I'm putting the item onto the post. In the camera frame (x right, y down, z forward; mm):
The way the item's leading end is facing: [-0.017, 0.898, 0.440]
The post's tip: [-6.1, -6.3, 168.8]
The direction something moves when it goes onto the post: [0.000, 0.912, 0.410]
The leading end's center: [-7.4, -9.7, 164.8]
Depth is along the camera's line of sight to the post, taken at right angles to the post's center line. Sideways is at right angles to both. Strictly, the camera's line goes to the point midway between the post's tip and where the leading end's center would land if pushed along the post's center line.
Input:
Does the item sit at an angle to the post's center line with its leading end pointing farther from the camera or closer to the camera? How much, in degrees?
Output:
farther, 1.9°
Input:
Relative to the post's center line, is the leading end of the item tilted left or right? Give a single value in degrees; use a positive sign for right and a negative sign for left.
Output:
-0.9
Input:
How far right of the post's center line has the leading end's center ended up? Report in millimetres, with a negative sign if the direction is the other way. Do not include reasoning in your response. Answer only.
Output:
-1
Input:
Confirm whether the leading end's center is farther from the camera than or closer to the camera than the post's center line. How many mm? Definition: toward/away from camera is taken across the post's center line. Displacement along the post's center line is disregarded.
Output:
closer, 2 mm
